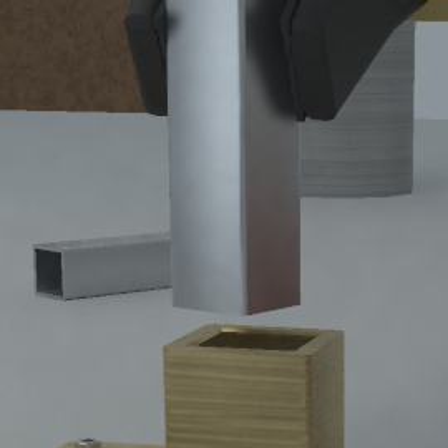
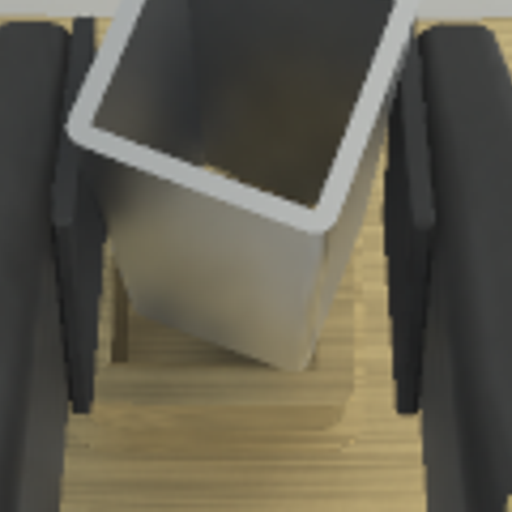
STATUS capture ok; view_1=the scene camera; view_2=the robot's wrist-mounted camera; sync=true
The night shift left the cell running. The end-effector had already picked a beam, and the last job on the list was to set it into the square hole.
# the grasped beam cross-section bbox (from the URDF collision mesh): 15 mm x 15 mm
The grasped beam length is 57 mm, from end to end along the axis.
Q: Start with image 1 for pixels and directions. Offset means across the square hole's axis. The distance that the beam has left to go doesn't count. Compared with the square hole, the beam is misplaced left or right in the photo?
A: Left

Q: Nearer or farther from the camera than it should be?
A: farther

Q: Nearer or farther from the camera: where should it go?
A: nearer
